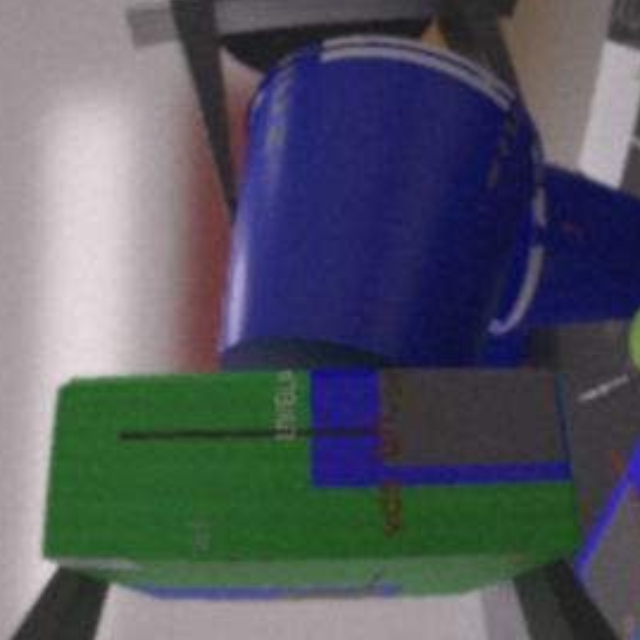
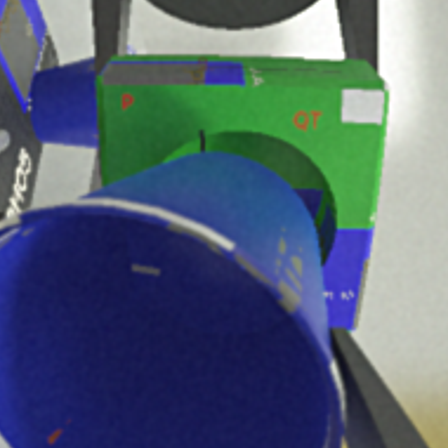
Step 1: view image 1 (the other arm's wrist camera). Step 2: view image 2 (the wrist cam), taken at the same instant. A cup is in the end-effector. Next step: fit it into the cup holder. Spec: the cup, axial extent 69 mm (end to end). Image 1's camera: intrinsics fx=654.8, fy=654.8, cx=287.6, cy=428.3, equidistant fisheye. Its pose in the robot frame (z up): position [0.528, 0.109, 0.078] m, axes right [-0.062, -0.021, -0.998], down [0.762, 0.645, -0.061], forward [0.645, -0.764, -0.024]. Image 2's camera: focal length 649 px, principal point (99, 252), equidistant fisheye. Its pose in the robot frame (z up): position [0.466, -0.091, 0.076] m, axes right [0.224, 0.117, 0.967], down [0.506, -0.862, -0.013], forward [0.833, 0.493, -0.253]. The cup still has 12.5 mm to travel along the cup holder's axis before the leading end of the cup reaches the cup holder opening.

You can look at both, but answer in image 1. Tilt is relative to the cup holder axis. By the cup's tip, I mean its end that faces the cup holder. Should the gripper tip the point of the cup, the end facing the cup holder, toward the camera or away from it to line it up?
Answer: Toward the camera

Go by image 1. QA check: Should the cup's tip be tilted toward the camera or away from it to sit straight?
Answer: The tip should be tilted 2° toward the camera.

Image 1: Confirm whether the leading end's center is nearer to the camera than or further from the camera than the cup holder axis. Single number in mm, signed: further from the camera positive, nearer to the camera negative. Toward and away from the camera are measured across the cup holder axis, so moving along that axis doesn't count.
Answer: 0.8

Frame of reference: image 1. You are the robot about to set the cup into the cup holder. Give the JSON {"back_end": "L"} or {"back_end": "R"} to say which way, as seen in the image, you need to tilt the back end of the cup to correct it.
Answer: {"back_end": "L"}

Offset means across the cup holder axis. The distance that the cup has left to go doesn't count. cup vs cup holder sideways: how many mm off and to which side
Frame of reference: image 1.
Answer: 5.5 mm, right

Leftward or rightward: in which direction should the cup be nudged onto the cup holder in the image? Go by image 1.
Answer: Leftward
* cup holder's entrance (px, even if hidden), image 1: (312, 449)
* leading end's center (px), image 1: (337, 394)
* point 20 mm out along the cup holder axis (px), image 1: (311, 361)
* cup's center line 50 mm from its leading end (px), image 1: (380, 208)
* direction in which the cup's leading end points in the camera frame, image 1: [-0.24, 0.93, -0.27]
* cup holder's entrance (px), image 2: (238, 227)
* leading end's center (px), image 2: (218, 249)
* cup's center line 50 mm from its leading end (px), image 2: (154, 354)
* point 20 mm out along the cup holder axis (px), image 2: (240, 262)
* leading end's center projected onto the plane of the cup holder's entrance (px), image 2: (218, 228)
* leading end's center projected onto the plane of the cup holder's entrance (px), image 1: (339, 450)
